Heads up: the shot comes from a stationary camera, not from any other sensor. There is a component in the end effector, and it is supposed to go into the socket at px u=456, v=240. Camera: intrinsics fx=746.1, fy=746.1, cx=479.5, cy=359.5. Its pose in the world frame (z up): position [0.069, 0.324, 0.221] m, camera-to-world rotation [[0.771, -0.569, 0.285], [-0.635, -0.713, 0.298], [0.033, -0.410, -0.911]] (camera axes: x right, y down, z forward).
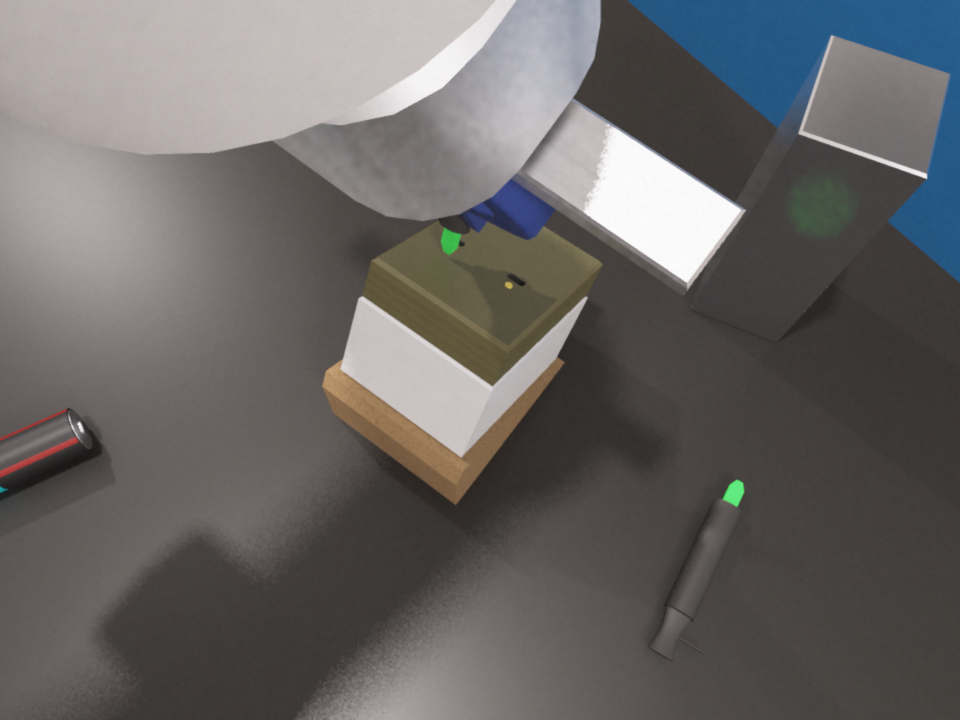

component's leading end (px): [447, 252]
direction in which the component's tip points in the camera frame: [-0.23, 0.71, 0.66]
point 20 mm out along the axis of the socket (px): [478, 176]
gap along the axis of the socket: 1.7 mm
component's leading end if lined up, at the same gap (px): [457, 235]
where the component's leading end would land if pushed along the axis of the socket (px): [445, 257]
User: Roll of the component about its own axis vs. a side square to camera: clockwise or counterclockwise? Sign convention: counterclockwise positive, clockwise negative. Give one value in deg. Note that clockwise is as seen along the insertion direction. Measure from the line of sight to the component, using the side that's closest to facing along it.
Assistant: -30
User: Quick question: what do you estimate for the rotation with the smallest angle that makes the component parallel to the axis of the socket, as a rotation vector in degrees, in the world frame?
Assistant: [3, 2, -2]
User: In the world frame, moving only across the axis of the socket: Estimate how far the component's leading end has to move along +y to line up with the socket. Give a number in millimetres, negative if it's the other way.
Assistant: 4.5
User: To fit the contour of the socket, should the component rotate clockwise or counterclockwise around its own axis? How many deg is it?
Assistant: counterclockwise, 4°
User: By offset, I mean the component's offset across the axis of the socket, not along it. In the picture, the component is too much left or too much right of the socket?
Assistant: Too much left
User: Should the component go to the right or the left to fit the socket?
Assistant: It should go to the right.
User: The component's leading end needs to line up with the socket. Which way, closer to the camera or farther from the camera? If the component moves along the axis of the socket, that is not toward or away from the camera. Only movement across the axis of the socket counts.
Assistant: farther
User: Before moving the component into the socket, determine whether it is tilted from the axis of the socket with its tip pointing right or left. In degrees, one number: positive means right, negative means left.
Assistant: 4
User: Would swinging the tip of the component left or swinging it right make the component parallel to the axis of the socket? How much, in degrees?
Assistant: left, 4°
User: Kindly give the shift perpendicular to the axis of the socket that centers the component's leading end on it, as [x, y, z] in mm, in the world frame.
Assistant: [7.1, 4.5, -4.0]
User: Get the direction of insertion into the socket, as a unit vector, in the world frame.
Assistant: [-0.44, -0.11, -0.89]
